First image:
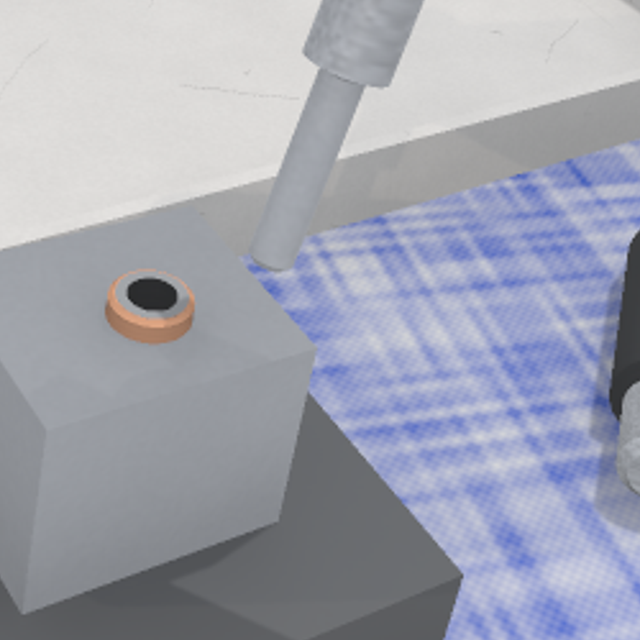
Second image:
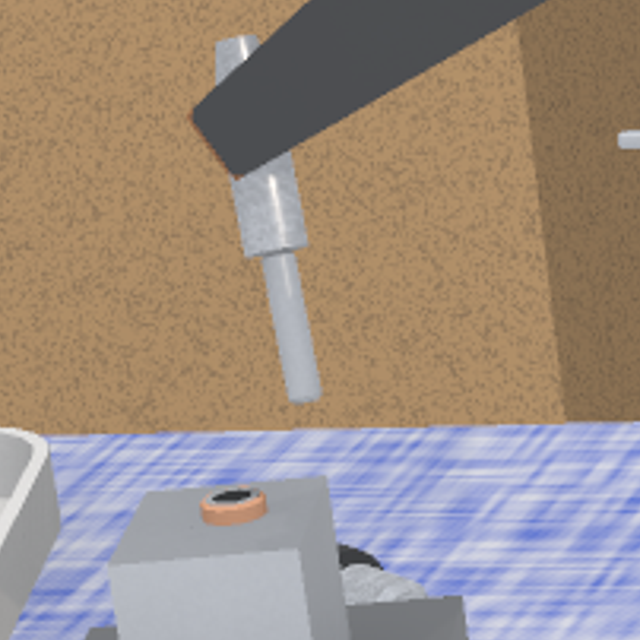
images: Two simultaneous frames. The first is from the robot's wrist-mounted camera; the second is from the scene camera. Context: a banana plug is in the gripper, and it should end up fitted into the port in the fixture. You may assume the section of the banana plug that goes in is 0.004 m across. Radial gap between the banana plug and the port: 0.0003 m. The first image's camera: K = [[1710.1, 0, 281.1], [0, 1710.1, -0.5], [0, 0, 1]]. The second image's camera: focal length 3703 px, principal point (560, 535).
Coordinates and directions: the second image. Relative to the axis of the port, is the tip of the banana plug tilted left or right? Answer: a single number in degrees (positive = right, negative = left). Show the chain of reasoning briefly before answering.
Tip at (306, 402)
30 mm back along its center line: (257, 150)
If it were straight, that would be at (270, 153)
The difference has a component of 11.3 px left
At about 8.65 px/mm, that's 11.3 / 8.65 = 1.3 mm
Its top leans asin(1.3 / 30) = 2° that way, so its tip points right
=> 2
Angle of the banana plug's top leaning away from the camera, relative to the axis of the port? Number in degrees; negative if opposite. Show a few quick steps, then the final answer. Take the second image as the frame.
If it were straight, the banana plug would be seen about 74° from end-on
It's seen about 92° from end-on
Its top leans 92 - 74 = 18° away from the camera, so its tip points towards the camera
=> 18
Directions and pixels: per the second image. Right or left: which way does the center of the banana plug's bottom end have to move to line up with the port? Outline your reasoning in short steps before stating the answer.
Tip at (306, 402), port at (232, 496)
Gap along the axis ≈ 9.4 mm
Pushed straight in, it lands at (317, 477)
Its miss has a component of 87.0 px right
Scale that way ≈ 8.53 px/mm
Offset = 87.0 / 8.53 = 10.2 mm
=> left
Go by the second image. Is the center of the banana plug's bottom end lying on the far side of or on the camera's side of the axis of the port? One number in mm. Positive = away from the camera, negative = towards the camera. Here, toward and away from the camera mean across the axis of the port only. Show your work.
The second image: tip at (306, 402), port at (232, 496)
The first image: tip at (268, 263), port at (152, 294)
Let g be the gap along the axis, d the offset away from the second image's camera, and s the offset to the right in the second image
s ≈ 10.2 mm
In the second image it looks 9.6 mm out along the axis: 0.95 g + 0.3 d = 9.6
In the first image it looks 9.0 mm across the axis (right is positive): 0.7 d + 0.71 s = 9.0
Solving: g = 9.3 mm, d = 2.5 mm
=> 2.5
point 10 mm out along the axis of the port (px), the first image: (167, 202)
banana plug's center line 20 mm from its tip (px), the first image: (355, 44)
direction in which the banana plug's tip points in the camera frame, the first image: [-0.35, 0.91, 0.22]
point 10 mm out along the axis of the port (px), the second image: (219, 415)
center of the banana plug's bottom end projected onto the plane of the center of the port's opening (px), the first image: (250, 350)
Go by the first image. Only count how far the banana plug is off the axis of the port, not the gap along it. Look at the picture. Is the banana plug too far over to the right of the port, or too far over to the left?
right
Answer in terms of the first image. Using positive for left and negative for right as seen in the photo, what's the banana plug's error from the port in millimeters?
-9.2 mm
